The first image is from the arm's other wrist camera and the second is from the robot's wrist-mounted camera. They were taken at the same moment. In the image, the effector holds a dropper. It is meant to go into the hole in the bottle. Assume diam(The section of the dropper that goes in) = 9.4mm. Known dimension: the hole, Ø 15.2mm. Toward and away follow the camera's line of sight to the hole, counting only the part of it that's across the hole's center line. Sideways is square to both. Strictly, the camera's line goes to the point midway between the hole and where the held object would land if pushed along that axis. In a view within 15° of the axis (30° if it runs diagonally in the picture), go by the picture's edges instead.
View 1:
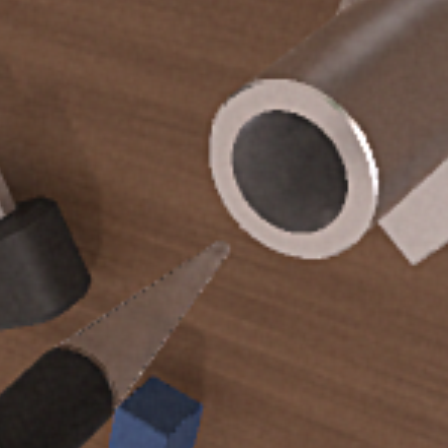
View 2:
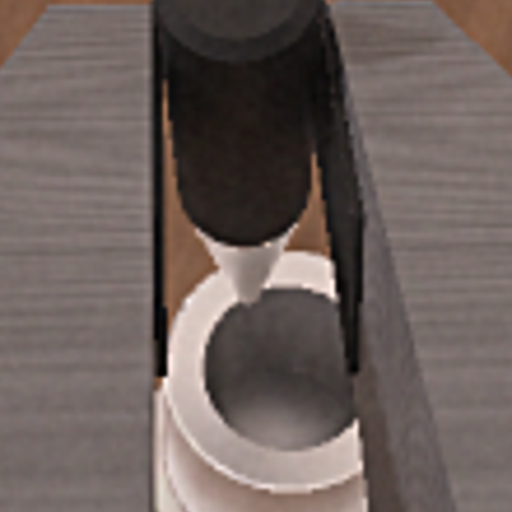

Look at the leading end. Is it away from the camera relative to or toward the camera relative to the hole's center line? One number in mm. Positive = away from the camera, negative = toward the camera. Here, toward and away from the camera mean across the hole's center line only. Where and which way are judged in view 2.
3.1
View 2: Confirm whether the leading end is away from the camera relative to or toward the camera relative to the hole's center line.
Away
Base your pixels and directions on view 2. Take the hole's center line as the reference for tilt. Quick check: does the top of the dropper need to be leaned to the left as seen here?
No.
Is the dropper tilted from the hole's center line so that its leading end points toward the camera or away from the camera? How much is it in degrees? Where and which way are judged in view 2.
Away, 1°
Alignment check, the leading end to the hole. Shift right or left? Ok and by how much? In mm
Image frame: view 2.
Right, 4.3 mm
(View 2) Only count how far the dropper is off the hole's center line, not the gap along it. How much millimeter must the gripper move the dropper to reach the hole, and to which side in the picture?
4.3 mm to the right
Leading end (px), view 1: (222, 247)
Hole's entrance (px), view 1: (288, 173)
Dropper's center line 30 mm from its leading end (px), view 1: (69, 393)
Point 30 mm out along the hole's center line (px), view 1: (132, 302)
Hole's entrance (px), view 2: (288, 367)
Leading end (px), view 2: (248, 293)
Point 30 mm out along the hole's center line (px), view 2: (306, 262)
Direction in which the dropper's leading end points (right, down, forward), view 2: [0.06, 0.32, 0.94]
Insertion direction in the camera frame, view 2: [0.01, 0.34, 0.94]
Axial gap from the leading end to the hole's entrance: 10.1 mm
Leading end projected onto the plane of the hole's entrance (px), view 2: (244, 327)
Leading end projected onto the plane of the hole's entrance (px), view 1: (271, 206)
